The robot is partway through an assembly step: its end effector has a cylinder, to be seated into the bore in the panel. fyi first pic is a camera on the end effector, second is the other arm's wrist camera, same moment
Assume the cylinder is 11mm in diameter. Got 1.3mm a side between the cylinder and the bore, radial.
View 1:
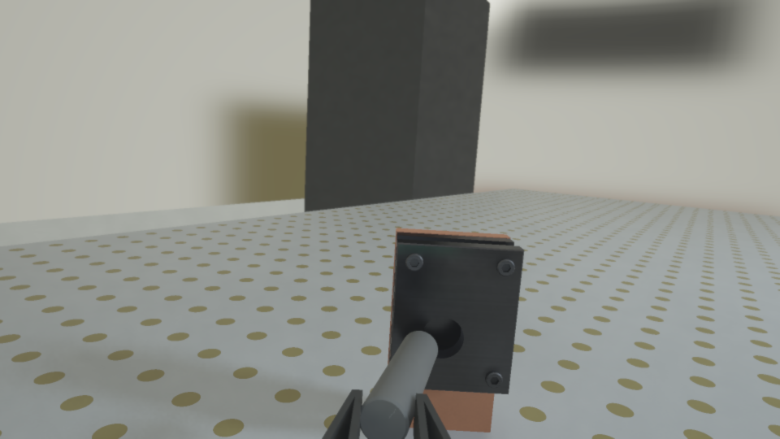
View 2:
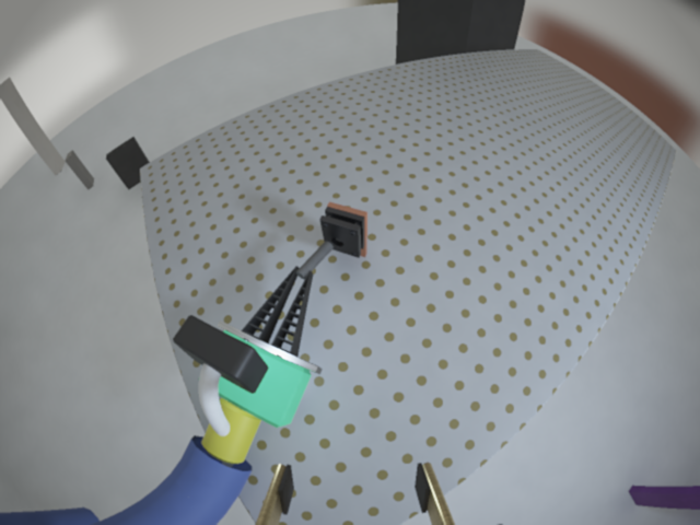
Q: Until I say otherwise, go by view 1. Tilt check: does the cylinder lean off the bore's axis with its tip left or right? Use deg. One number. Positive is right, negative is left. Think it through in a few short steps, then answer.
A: Tip at (420, 348)
30 mm back along its center line: (398, 391)
If it were straight, that would be at (427, 404)
The difference has a component of 26.6 px left
At about 4.18 px/mm, that's 26.6 / 4.18 = 6.4 mm
Its back end leans asin(6.4 / 30) = 12° that way, so its tip points right
So: 12
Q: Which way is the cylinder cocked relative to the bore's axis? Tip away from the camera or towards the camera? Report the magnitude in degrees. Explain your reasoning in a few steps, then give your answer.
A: Tip at (420, 348)
30 mm back along its center line: (398, 391)
If it were straight, that would be at (427, 404)
The difference has a component of 15.0 px towards the camera
At about 3.88 px/mm, that's 15.0 / 3.88 = 3.9 mm
Its back end leans asin(3.9 / 30) = 7° that way, so its tip points away from the camera
So: 7 degrees away
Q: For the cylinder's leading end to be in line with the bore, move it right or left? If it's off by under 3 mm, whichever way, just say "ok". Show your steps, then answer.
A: Tip at (420, 348), bore at (442, 338)
Gap along the axis ≈ 4.7 mm
Pushed straight in, it lands at (419, 341)
Its miss has a component of 23.2 px left
Scale that way ≈ 3.18 px/mm
Offset = 23.2 / 3.18 = 7.3 mm
So: Right
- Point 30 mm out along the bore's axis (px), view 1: (455, 389)
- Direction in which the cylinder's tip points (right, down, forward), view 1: [0.24, -0.07, 0.97]
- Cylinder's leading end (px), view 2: (329, 244)
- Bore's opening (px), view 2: (337, 242)
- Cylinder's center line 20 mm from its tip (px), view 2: (316, 258)
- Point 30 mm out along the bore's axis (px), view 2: (325, 266)
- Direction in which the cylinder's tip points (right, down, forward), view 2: [0.58, -0.68, 0.45]
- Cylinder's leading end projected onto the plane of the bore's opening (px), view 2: (331, 241)
